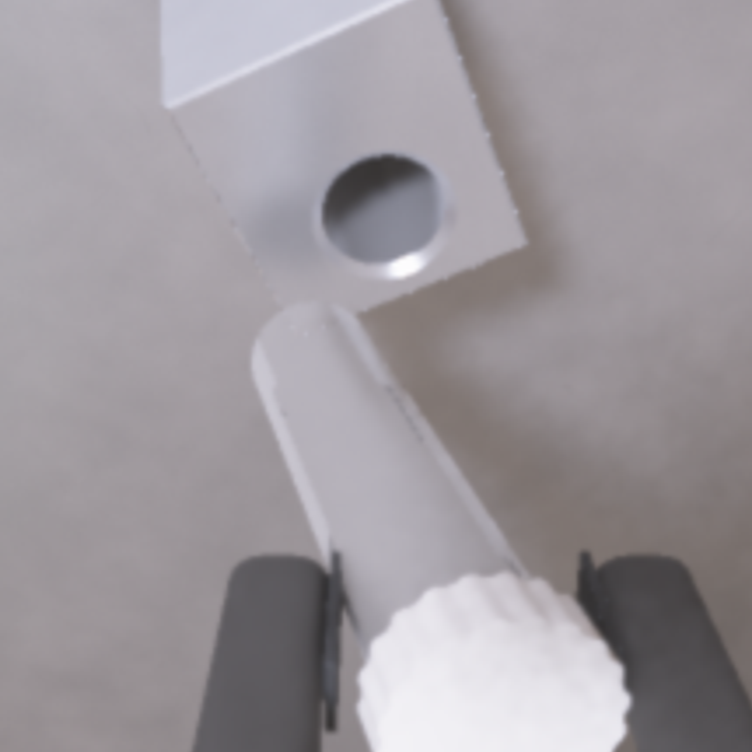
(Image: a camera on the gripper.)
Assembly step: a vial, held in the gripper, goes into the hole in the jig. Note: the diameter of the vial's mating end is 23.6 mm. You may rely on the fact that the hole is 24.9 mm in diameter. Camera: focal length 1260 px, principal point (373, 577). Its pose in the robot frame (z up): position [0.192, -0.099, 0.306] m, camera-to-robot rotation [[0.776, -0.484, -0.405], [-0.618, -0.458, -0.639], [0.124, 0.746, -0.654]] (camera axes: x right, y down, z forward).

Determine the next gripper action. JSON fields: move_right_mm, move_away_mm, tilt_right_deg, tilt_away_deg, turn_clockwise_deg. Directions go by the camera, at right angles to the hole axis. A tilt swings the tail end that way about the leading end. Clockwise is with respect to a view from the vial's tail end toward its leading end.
{"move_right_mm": 19.3, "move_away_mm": -14.3, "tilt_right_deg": -8, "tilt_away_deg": 18, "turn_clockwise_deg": 0}
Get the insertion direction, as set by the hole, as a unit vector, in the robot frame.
[0.00, 0.00, -1.00]
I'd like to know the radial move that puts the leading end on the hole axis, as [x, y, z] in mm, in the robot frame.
[23.9, 2.5, 0.0]
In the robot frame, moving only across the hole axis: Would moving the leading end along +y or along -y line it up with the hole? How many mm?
+y, 2 mm
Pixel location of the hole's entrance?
(384, 217)
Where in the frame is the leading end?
(311, 358)
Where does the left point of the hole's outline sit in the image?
(323, 229)
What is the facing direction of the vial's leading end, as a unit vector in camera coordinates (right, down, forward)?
[-0.22, -0.48, 0.85]
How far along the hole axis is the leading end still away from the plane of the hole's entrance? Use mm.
21 mm
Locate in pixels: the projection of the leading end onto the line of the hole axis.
(399, 280)
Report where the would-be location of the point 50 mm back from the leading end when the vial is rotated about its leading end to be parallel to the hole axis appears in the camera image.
(338, 545)
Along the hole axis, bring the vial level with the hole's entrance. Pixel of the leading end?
(301, 294)
